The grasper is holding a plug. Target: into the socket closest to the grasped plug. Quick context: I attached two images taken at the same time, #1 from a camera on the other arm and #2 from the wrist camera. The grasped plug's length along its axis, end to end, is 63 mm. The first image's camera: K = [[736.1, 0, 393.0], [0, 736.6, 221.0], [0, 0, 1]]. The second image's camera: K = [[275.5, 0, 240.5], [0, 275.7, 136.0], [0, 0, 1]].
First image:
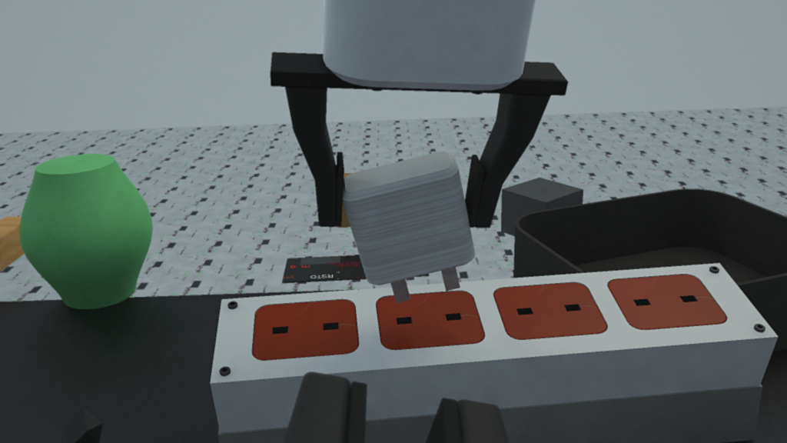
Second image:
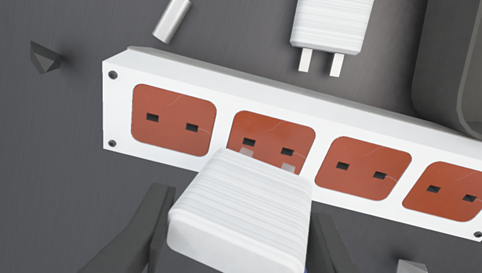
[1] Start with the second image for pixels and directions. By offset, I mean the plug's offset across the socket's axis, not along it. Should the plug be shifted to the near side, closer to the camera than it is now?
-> No
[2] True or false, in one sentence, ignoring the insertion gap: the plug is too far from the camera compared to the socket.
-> False, it is not too far from the camera.
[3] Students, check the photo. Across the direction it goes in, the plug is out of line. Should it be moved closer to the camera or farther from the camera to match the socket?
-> Farther
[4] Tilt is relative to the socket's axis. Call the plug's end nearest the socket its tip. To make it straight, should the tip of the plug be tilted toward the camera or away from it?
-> The tip should be tilted 3° toward the camera.
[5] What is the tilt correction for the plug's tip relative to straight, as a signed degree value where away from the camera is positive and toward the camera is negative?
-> -3°
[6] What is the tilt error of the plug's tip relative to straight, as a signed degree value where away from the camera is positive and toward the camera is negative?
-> +3°
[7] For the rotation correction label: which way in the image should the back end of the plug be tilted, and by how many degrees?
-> Right, 12°
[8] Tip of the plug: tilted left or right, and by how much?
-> Right by 12°
